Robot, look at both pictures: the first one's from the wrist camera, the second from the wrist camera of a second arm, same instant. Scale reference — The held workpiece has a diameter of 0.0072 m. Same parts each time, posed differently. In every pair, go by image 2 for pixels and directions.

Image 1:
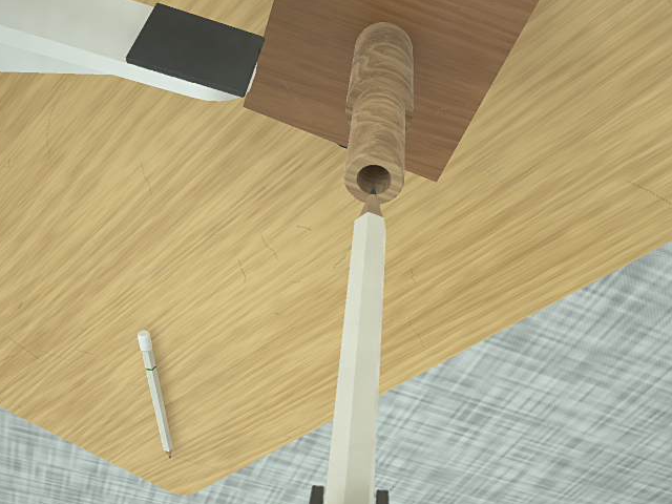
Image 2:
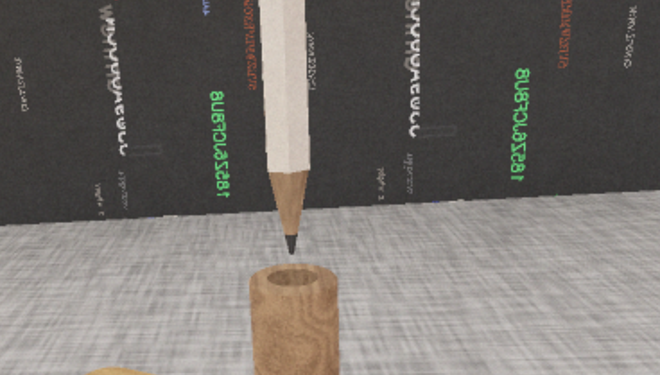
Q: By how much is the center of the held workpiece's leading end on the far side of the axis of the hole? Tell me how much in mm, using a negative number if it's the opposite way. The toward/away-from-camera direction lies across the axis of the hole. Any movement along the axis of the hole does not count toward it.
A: 0.0

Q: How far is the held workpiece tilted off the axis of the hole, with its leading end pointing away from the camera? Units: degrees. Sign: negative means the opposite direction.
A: 0

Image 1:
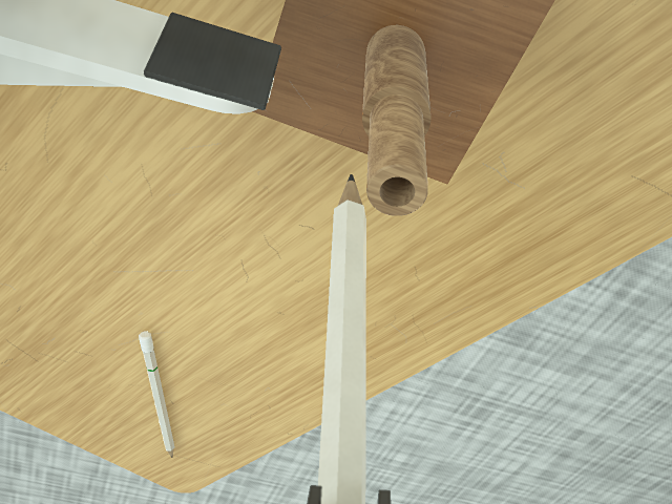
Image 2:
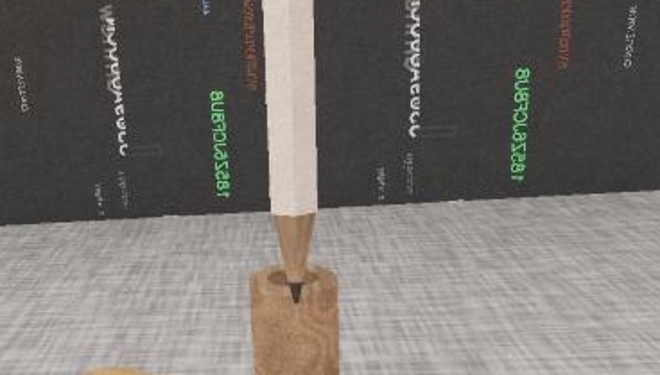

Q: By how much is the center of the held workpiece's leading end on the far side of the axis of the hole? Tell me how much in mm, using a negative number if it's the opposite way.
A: -11.2

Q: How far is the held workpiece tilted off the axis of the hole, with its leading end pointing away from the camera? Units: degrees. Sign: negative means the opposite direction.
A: -2

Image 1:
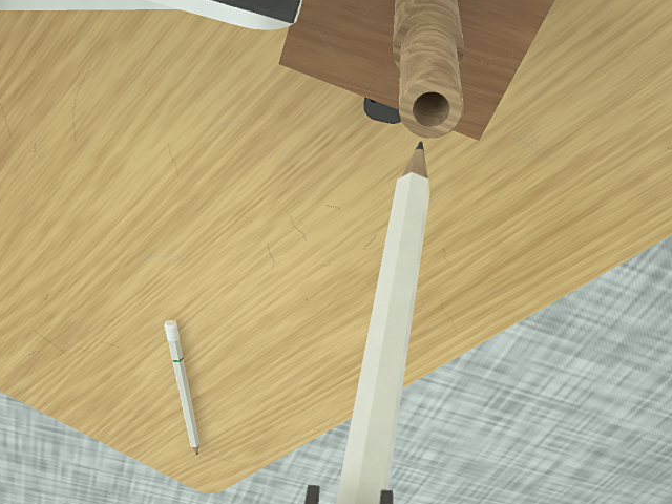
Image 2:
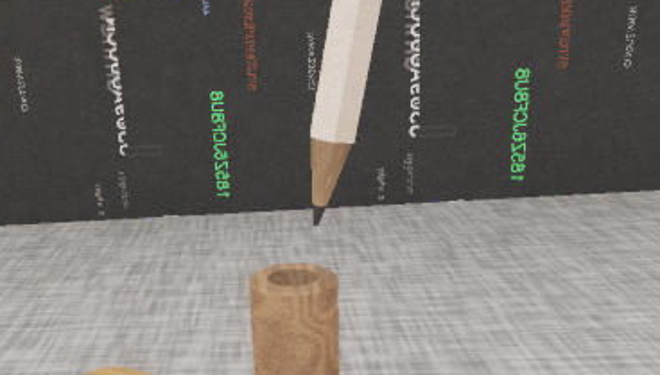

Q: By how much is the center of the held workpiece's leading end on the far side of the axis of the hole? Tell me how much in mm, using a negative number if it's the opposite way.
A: -0.7

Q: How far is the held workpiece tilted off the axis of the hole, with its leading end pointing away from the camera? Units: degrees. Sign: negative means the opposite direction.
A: +2

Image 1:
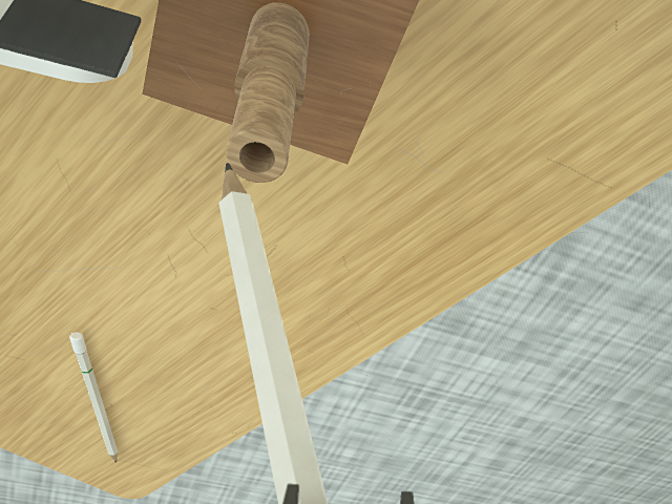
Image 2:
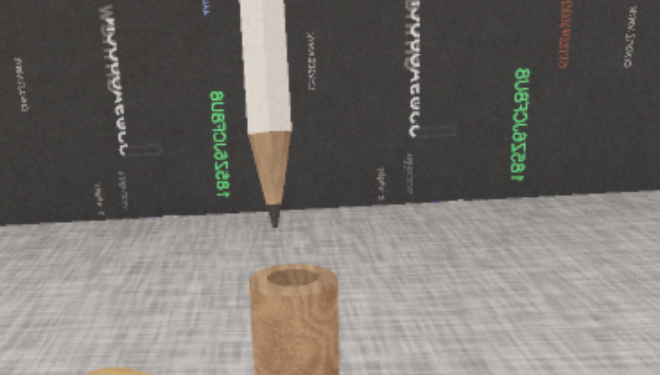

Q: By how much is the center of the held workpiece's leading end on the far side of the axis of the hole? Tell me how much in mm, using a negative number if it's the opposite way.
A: -6.1

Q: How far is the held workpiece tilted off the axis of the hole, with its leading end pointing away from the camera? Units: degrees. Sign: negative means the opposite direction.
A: -15

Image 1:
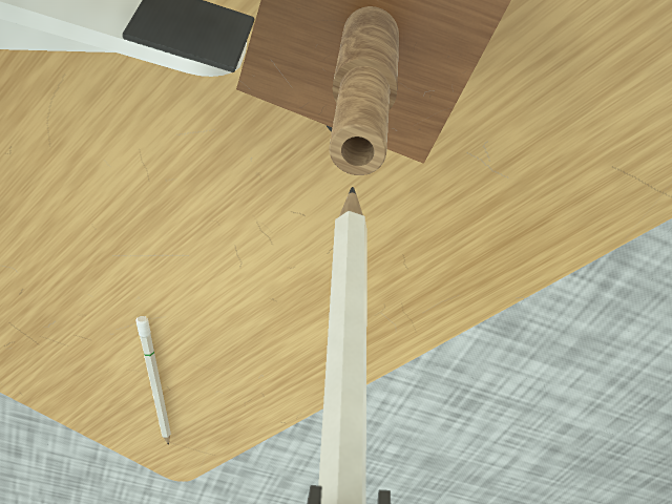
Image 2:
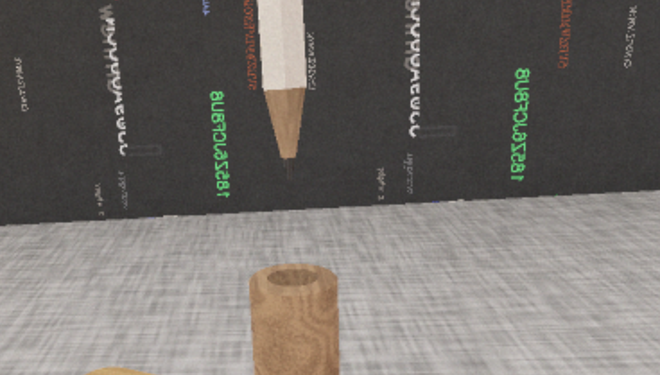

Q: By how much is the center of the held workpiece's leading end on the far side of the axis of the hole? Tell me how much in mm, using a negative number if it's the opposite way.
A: -0.2

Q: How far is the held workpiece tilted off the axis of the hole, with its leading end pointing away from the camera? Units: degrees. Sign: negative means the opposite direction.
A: -3
